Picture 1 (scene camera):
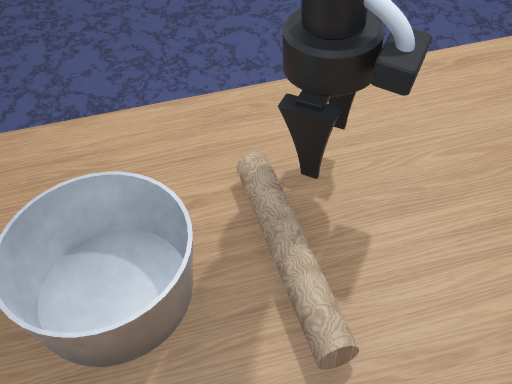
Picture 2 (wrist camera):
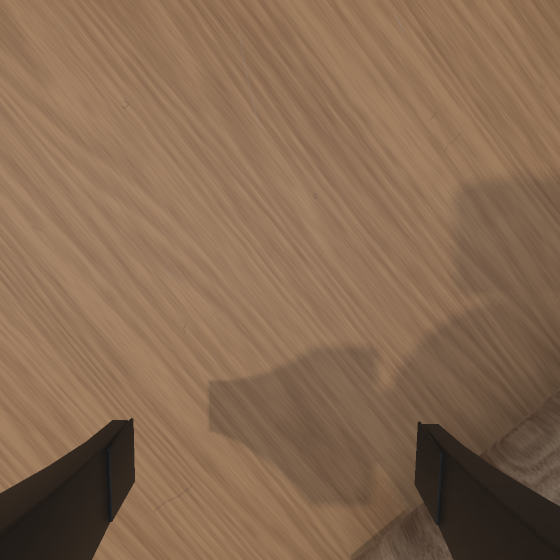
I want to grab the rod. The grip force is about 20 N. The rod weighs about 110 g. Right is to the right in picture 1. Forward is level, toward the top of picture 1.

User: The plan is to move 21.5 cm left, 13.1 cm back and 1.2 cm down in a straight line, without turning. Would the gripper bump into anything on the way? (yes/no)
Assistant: yes
